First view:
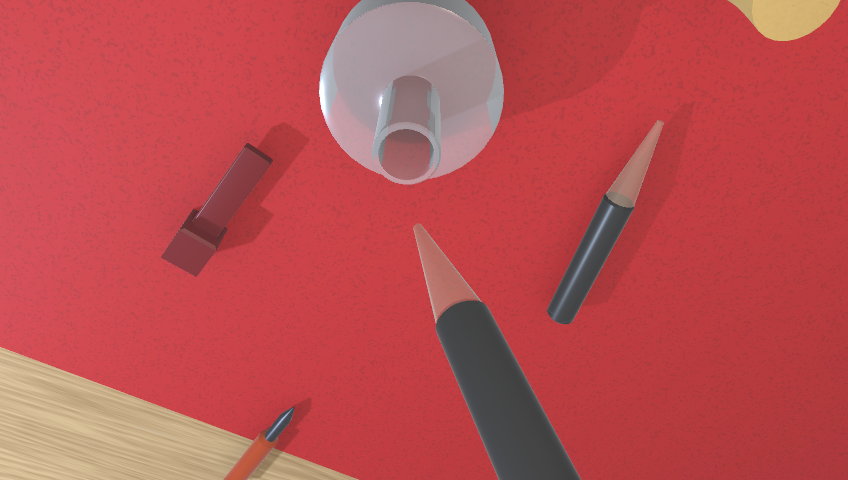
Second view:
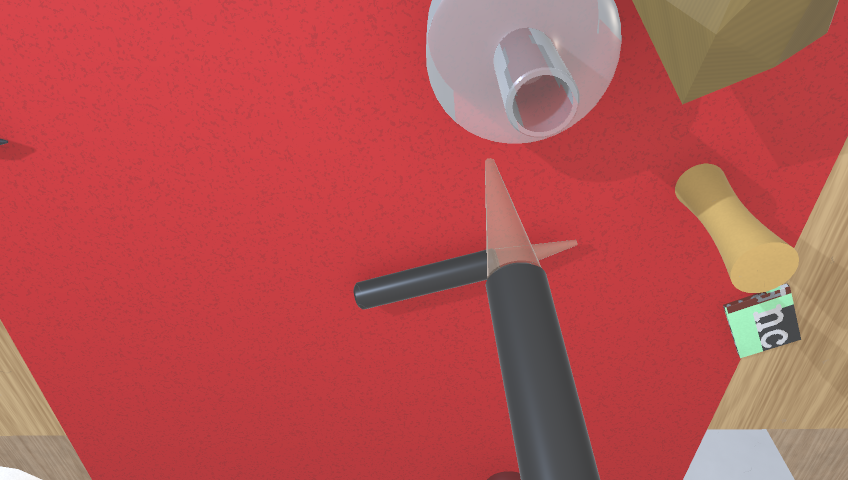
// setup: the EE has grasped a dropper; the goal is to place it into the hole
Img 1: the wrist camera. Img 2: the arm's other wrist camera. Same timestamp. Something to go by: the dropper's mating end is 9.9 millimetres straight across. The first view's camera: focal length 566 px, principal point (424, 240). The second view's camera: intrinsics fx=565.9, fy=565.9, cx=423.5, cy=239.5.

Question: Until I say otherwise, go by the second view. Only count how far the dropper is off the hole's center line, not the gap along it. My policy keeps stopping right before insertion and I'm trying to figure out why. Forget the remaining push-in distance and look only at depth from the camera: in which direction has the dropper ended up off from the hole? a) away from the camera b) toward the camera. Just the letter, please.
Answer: a
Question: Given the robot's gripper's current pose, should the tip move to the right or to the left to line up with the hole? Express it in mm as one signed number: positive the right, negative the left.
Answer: 13.6
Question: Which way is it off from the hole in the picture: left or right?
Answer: Left
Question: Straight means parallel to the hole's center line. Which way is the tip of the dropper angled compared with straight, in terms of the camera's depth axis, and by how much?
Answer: Toward the camera, 18.5°
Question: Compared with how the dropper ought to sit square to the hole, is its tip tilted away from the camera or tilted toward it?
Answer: Toward it
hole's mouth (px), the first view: (406, 155)
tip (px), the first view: (417, 226)
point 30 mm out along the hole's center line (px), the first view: (399, 232)
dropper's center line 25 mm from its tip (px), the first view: (454, 303)
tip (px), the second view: (489, 161)
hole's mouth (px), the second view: (542, 104)
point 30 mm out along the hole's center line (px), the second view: (571, 173)
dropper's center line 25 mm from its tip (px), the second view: (511, 259)
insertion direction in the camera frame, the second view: [0.02, -0.58, 0.82]
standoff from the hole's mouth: 6.7 mm
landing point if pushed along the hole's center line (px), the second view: (487, 147)
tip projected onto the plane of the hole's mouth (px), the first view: (418, 211)
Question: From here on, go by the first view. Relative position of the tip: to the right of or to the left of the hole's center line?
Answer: right
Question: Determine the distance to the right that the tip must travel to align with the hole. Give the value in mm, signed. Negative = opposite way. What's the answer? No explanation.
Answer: -3.5
